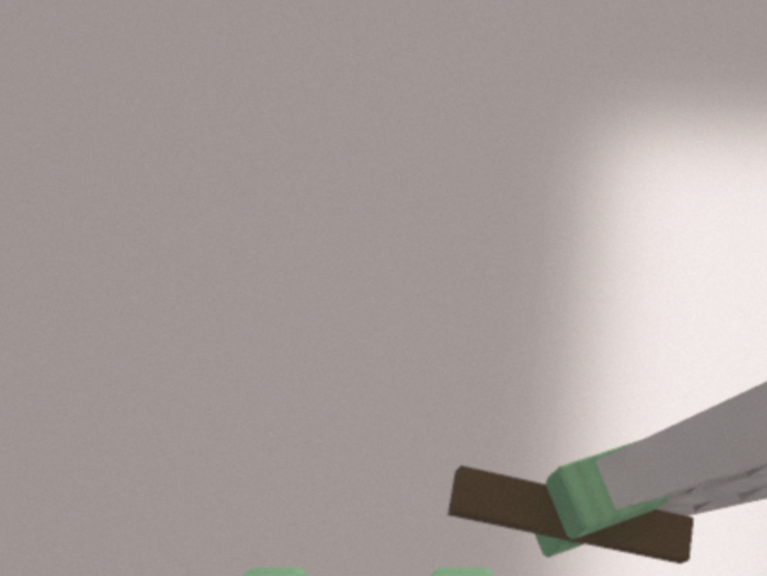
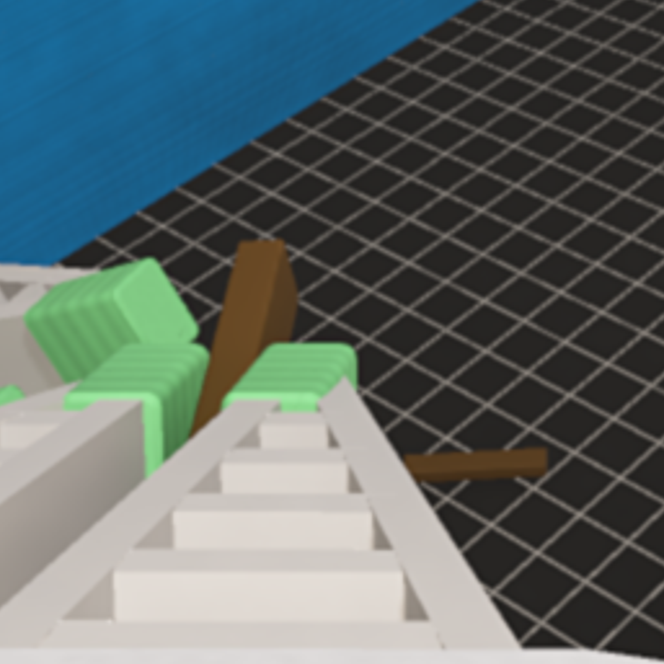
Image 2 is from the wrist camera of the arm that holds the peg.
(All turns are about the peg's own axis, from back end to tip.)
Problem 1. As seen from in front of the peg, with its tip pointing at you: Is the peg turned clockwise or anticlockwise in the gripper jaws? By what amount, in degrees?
Clockwise, 4 degrees
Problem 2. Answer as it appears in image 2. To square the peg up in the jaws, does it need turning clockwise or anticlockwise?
Clockwise
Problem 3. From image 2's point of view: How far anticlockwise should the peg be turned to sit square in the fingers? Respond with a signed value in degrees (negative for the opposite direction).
-4
